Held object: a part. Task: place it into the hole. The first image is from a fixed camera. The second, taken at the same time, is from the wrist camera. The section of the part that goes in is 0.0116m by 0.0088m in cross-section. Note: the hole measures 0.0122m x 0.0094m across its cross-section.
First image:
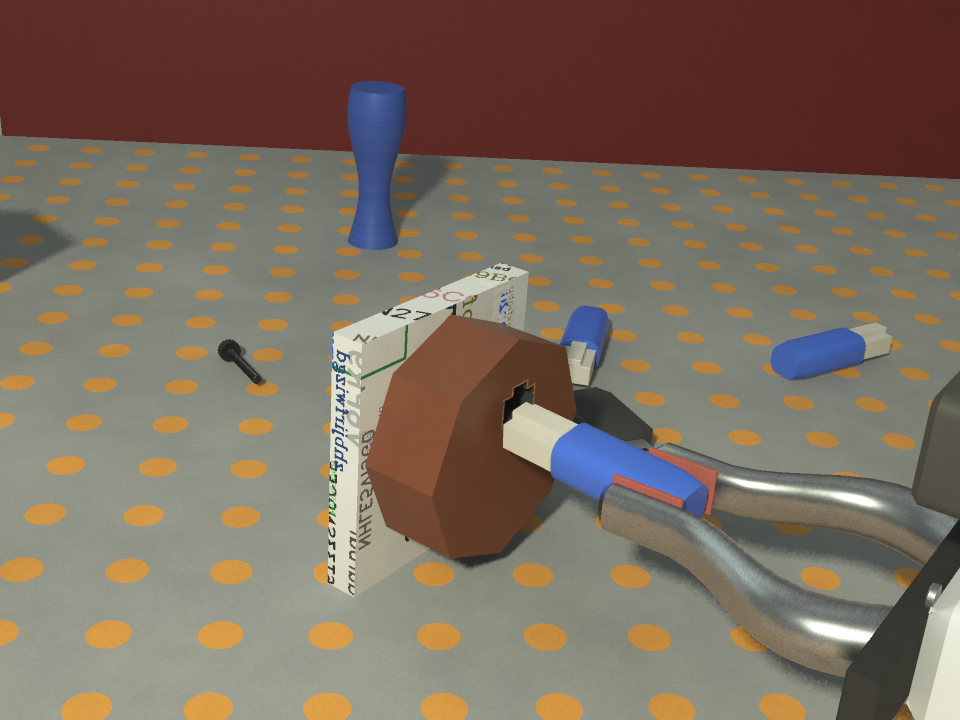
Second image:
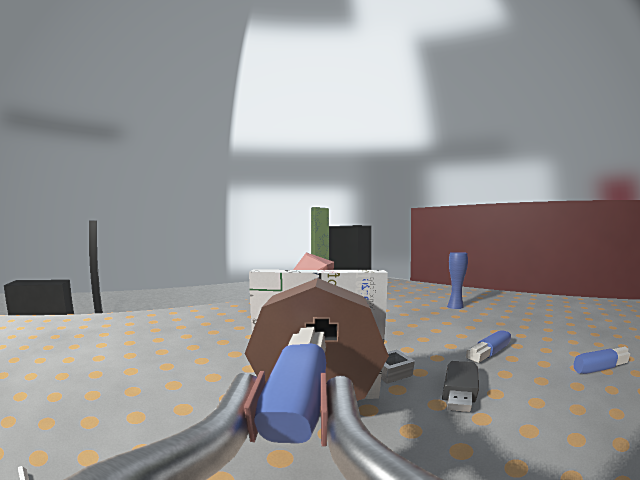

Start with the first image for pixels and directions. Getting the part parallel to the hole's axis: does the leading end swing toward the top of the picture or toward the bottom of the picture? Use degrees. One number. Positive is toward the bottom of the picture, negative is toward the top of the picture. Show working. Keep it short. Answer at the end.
Leading end at (518, 425)
30 mm back along its center line: (621, 475)
If it were straight, that would be at (625, 469)
The difference has a component of 7.2 px toward the bottom of the picture
At about 4.45 px/mm, that's 7.2 / 4.45 = 1.6 mm
Its rear end leans asin(1.6 / 30) = 3° that way, so its leading end points toward the top of the picture
=> 3

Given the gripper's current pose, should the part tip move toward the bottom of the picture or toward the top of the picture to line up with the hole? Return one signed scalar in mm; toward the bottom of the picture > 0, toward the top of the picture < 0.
-4.2

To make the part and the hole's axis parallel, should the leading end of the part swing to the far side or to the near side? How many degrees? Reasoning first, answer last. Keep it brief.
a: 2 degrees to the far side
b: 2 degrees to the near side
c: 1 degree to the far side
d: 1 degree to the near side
Leading end at (518, 425)
30 mm back along its center line: (621, 475)
If it were straight, that would be at (625, 469)
The difference has a component of 1.6 px to the near side
At about 1.82 px/mm, that's 1.6 / 1.82 = 0.9 mm
Its rear end leans asin(0.9 / 30) = 2° that way, so its leading end points to the far side
=> b

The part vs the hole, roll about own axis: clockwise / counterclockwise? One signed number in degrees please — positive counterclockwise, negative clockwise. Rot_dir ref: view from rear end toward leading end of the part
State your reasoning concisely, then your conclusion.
Across its leading end, its midline runs from (517, 440) to (518, 409)
Matched to the hole, that would run from (516, 441) to (520, 408)
So it's rolled about 7° counterclockwise
=> 7

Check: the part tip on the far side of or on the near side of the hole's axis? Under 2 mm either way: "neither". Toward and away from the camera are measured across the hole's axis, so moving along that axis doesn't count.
near side

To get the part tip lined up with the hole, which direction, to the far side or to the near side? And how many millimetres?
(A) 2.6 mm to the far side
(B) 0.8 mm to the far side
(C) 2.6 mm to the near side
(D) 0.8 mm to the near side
A
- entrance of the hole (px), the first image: (518, 406)
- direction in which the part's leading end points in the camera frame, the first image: [-0.76, -0.36, 0.54]
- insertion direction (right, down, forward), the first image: [-0.80, -0.31, 0.52]
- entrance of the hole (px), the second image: (321, 332)
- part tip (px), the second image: (309, 340)
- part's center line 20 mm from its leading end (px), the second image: (301, 366)
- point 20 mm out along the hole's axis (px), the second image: (319, 354)
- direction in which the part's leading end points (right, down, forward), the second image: [0.08, -0.05, 1.00]
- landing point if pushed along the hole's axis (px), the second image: (310, 337)
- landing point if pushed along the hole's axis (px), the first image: (507, 420)
